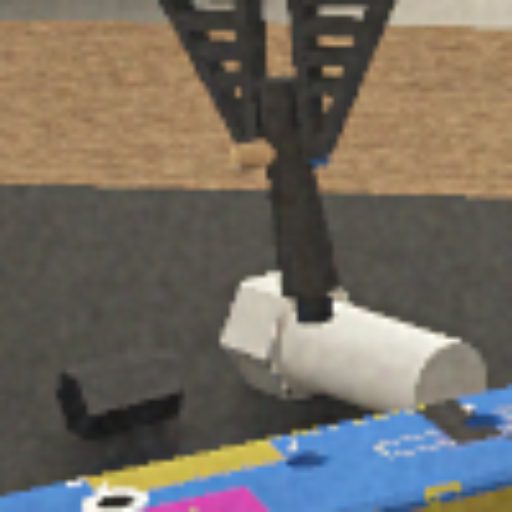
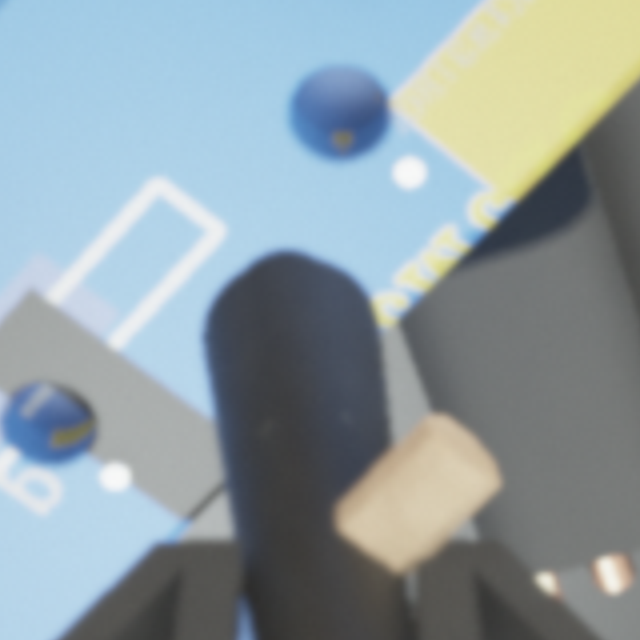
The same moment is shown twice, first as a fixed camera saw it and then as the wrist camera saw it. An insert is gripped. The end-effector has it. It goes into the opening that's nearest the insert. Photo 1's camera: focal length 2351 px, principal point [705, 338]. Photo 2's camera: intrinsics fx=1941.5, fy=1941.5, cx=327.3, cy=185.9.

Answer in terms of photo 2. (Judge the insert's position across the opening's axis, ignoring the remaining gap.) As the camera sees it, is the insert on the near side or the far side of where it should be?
the far side
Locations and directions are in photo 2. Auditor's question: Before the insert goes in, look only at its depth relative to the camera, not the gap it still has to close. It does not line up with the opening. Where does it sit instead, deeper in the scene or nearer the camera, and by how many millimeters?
Deeper in the scene, 1 mm
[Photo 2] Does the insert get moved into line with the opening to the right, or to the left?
right
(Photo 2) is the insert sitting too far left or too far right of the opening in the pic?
too far left
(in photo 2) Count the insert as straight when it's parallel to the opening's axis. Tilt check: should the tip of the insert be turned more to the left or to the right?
right
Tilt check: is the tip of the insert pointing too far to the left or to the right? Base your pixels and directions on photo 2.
left
